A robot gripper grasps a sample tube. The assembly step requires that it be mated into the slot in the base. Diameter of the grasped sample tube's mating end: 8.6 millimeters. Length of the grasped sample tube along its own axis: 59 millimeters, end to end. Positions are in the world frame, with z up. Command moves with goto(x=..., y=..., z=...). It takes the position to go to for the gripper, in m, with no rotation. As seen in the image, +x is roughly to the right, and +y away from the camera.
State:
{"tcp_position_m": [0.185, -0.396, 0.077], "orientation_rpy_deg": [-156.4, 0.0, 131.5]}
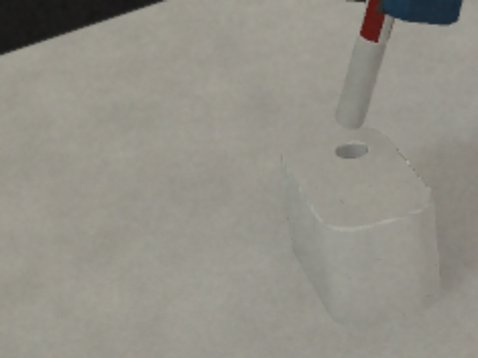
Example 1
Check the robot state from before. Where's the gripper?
[0.185, -0.396, 0.077]

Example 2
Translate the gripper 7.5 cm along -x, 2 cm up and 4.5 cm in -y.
goto(x=0.110, y=-0.441, z=0.097)
